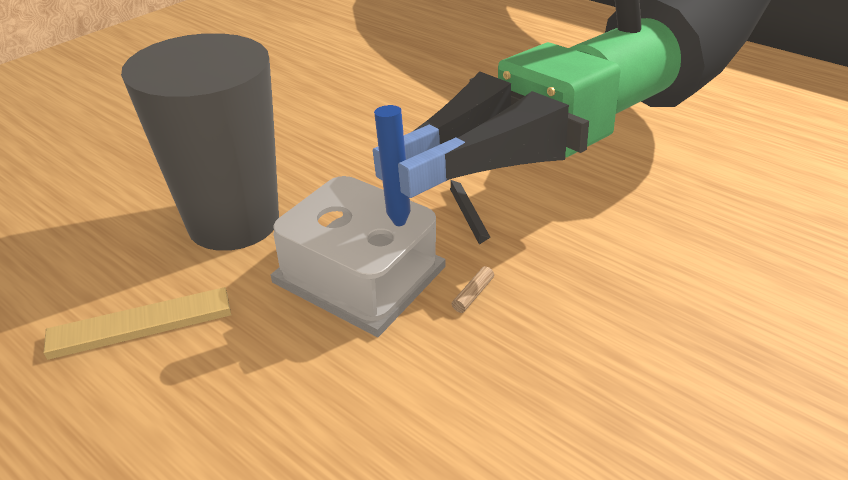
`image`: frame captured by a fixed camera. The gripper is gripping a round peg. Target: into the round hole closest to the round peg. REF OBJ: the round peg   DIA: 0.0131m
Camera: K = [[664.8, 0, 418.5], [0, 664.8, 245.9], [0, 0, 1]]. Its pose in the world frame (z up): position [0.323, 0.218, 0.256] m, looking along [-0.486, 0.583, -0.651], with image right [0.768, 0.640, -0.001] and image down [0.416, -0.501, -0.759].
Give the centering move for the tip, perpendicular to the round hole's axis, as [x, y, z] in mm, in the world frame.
[-6.6, -8.5, 0.0]
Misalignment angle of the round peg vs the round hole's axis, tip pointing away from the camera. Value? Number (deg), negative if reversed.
-4
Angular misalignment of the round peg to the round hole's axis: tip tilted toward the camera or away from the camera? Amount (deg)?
Toward, 4°
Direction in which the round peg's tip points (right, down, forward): [0.07, 0.80, 0.59]
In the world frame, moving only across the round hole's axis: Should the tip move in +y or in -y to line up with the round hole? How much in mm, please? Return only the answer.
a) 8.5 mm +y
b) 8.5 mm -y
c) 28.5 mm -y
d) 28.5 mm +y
b
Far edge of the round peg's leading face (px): [399, 219]
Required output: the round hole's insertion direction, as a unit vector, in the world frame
[0.00, 0.00, -1.00]
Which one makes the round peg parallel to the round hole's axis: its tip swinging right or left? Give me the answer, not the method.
Left
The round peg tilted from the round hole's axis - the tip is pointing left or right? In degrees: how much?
Right, 4°
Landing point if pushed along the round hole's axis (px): [400, 234]
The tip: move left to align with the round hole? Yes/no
Yes
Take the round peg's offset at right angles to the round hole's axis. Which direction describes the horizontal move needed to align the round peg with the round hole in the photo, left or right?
Left
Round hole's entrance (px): [380, 237]
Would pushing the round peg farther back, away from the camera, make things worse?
Yes
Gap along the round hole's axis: 8.0 mm
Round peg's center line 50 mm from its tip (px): [390, 139]
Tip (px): [399, 222]
